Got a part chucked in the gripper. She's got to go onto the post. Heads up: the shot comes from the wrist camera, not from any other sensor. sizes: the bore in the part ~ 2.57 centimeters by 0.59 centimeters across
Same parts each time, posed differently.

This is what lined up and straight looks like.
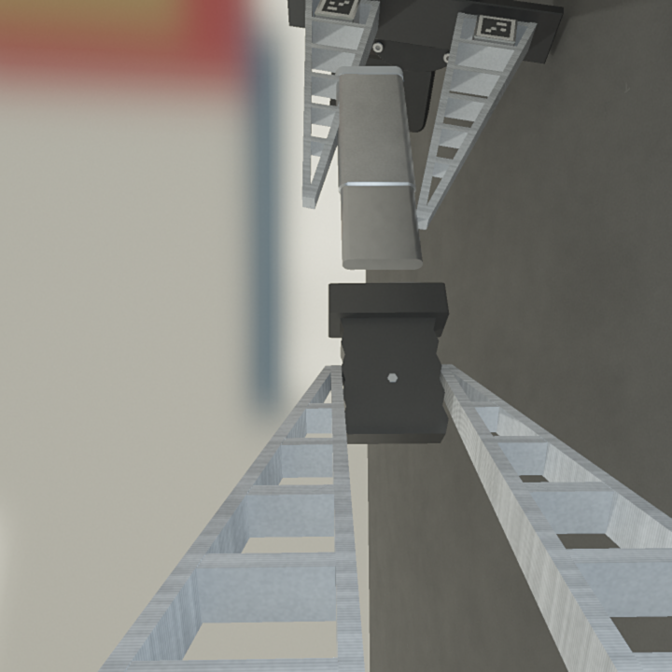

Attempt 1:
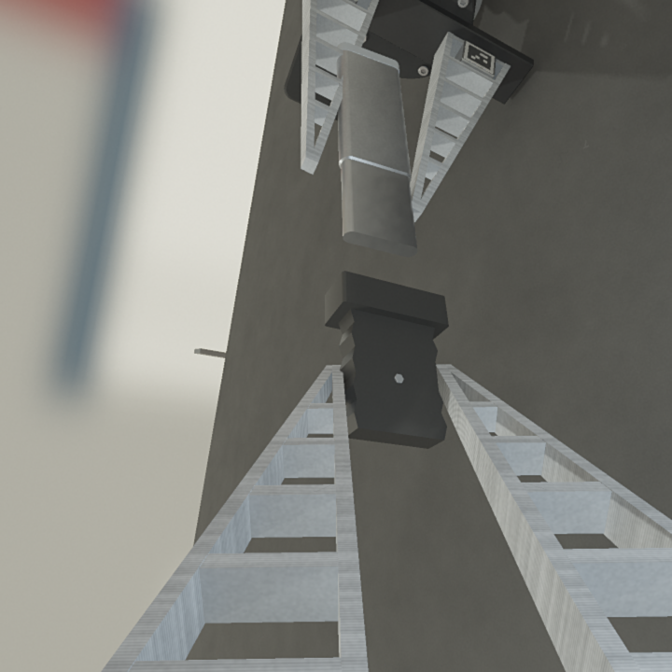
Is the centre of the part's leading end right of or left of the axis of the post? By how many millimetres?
0.1 mm right
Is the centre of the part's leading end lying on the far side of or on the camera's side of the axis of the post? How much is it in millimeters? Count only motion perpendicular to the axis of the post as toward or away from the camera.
2.8 mm to the far side
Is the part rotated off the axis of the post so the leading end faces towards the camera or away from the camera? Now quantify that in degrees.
0°
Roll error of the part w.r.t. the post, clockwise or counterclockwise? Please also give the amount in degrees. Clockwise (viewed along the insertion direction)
2° clockwise
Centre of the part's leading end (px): x=384, y=295
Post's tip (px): x=380, y=244

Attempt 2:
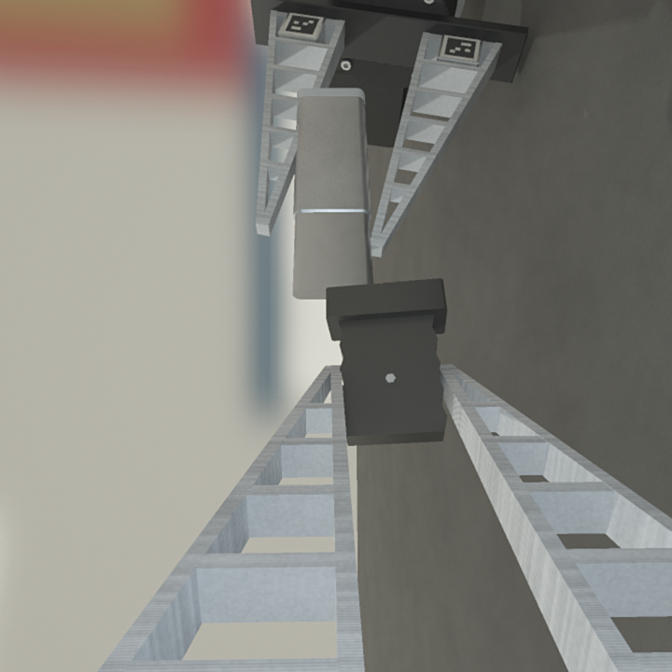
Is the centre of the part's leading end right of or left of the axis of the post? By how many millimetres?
15.6 mm right
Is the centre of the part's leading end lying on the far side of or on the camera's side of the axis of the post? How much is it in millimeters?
2.2 mm to the camera's side
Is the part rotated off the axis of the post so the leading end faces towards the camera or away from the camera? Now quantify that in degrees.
0°
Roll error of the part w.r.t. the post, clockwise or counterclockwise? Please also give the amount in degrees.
7° counterclockwise
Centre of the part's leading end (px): x=384, y=295
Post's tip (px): x=333, y=294

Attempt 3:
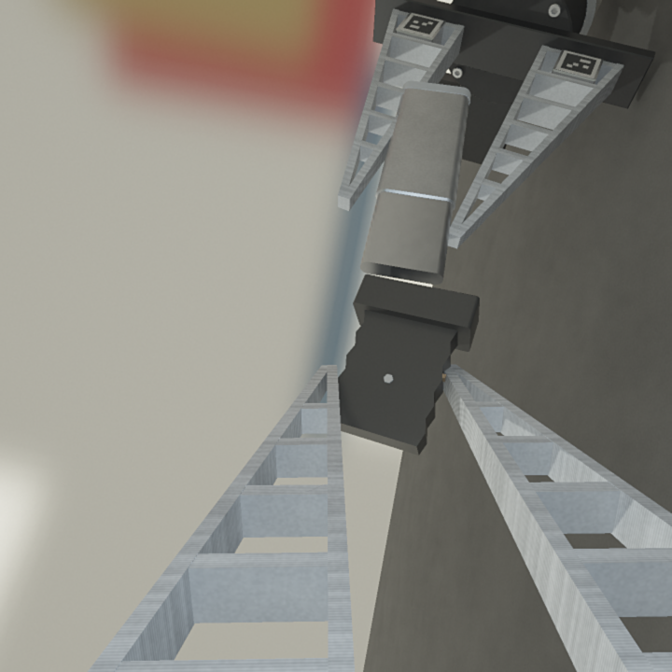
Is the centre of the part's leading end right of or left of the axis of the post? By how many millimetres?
7.2 mm right
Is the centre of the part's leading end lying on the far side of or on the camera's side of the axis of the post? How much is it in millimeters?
1.9 mm to the far side
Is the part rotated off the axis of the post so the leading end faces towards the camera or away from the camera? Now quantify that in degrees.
8° towards
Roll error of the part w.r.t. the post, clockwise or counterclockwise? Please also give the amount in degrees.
10° counterclockwise
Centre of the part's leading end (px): x=421, y=297
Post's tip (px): x=401, y=273

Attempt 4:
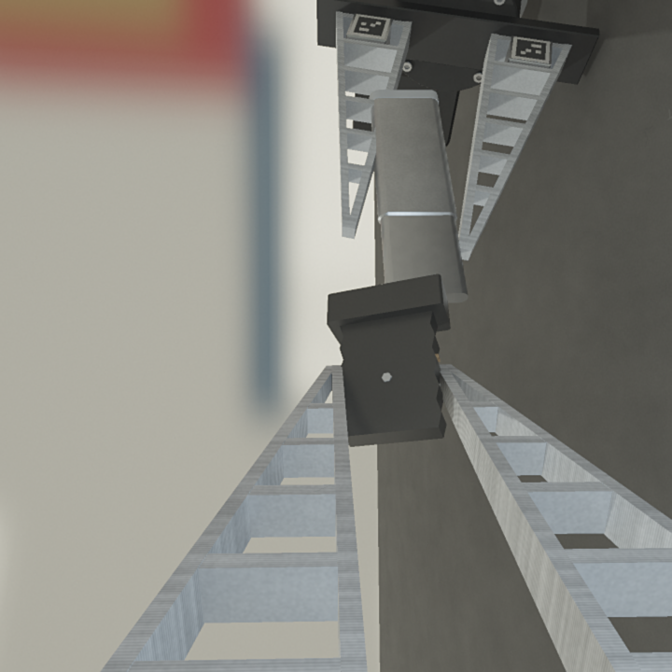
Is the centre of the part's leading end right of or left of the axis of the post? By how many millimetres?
11.8 mm left
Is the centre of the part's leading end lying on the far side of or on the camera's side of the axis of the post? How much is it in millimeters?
4.1 mm to the camera's side
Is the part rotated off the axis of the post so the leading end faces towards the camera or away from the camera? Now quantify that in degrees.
2° away
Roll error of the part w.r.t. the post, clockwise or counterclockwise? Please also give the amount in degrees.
19° counterclockwise
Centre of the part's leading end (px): x=387, y=297
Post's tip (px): x=427, y=298

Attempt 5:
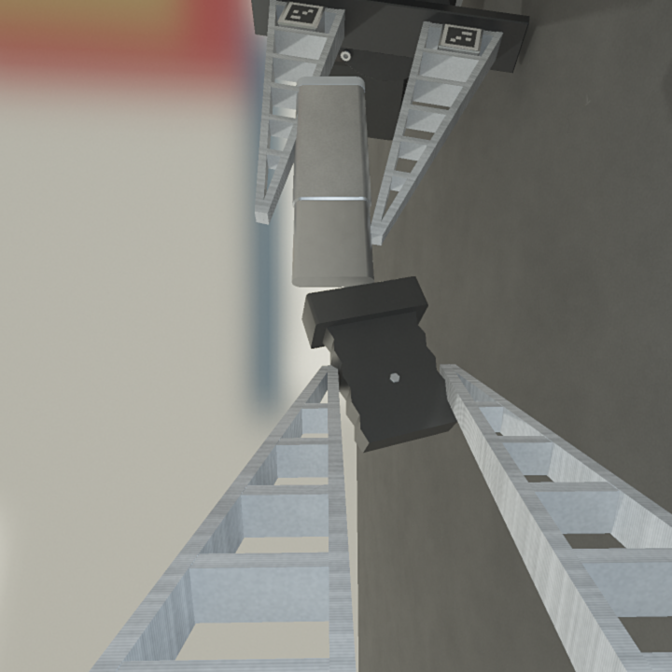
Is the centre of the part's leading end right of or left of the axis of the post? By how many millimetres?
7.5 mm right
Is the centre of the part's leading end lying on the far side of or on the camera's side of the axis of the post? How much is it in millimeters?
0.4 mm to the camera's side
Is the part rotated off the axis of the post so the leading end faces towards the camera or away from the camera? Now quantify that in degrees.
2° towards
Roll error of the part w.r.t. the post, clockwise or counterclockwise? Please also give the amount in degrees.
8° clockwise
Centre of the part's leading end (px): x=358, y=297
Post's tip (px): x=333, y=282
